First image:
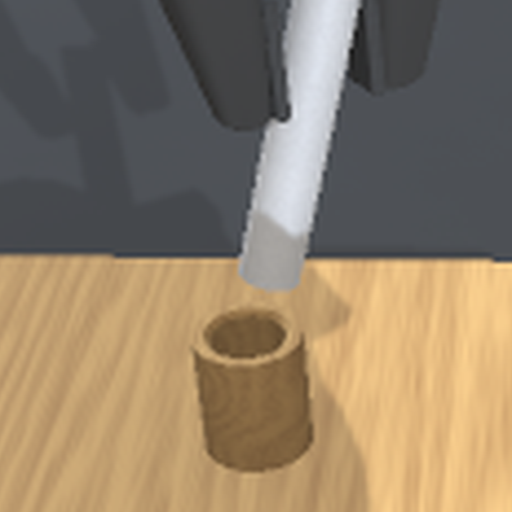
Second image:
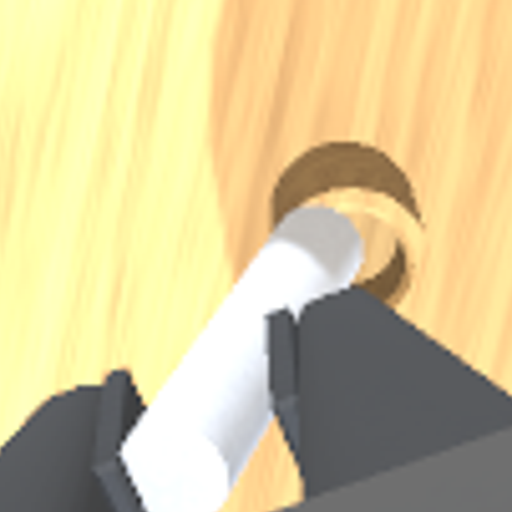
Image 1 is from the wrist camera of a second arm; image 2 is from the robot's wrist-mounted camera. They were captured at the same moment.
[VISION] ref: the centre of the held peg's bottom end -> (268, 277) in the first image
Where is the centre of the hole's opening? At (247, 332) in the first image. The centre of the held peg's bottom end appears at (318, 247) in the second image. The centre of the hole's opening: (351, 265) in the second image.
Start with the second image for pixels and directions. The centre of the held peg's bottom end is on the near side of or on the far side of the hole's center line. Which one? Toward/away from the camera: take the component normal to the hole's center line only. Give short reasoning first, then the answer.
The second image: tip at (318, 247), hole at (351, 265)
The first image: tip at (268, 277), hole at (247, 332)
Let g be the gap along the axis, d the offset away from the second image's camera, and s the offset to the right in the second image
s ≈ -2.5 mm
In the second image it looks -1.8 mm out along the axis: 0.31 g + 0.95 d + 0.02 s = -1.8
In the first image it looks 6.3 mm out along the axis: 0.82 g + 0.56 d - 0.08 s = 6.3
Solving: g = 11.2 mm, d = -5.5 mm
Answer: Near side

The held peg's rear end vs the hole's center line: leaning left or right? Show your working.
Tip at (318, 247)
30 mm back along its center line: (204, 425)
If it were straight, that would be at (331, 388)
The difference has a component of 131.6 px left
At about 15.54 px/mm, that's 131.6 / 15.54 = 8.5 mm
Its rear end leans asin(8.5 / 30) = 16° that way, so its tip points right
Answer: Left

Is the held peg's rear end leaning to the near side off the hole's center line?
No

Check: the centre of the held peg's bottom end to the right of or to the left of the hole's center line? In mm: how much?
2.5 mm left

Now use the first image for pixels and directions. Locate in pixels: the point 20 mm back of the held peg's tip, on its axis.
(300, 121)

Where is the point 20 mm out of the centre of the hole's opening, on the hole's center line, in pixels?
(231, 194)

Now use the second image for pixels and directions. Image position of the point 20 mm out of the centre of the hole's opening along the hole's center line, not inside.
(362, 346)

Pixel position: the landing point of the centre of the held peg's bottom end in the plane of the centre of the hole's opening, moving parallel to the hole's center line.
(314, 207)

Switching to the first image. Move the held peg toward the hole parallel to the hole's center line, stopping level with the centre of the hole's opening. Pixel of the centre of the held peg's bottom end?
(276, 354)

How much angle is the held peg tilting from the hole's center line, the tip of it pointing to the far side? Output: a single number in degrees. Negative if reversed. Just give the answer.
-6

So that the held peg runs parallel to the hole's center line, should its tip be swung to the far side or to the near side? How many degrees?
6° to the far side
